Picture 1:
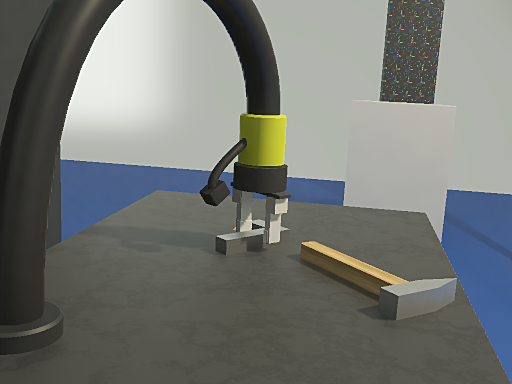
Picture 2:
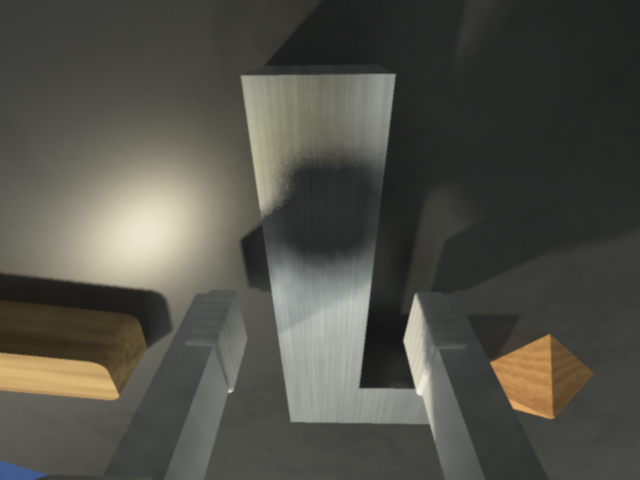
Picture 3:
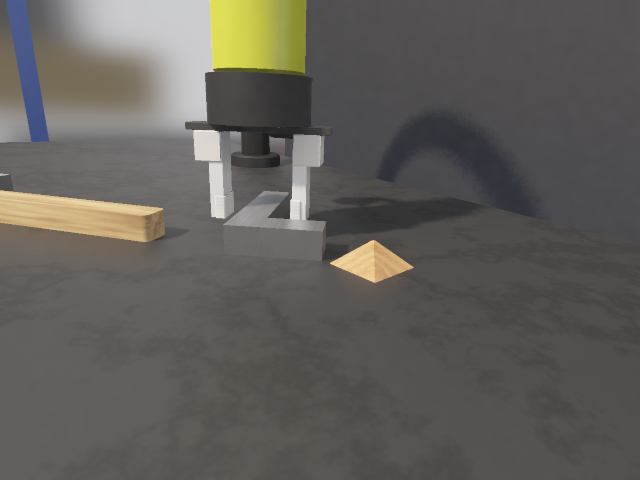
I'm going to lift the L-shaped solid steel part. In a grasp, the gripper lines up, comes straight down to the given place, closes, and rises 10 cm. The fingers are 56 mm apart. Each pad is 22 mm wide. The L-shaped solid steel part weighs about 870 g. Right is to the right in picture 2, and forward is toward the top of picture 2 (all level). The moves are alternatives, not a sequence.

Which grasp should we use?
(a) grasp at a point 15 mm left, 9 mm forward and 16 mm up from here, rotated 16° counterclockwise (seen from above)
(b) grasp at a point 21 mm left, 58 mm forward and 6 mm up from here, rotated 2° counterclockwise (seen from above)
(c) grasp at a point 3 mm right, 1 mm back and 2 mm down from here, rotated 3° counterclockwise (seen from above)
(c)

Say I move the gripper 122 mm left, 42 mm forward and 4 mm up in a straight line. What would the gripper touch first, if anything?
The L-shaped solid steel part

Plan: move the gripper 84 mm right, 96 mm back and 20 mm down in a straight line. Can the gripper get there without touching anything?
No.

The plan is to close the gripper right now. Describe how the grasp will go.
It's held firmly, and lifts cleanly.

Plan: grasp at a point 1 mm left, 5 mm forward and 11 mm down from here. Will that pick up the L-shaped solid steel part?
Yes

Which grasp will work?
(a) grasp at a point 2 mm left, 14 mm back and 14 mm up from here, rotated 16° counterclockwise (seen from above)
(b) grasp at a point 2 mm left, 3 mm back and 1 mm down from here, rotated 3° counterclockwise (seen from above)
(b)

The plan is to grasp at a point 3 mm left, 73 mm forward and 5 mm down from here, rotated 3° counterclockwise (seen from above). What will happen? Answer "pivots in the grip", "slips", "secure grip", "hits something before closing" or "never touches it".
pivots in the grip

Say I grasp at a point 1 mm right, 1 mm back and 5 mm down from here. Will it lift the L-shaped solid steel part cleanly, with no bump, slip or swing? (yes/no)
yes
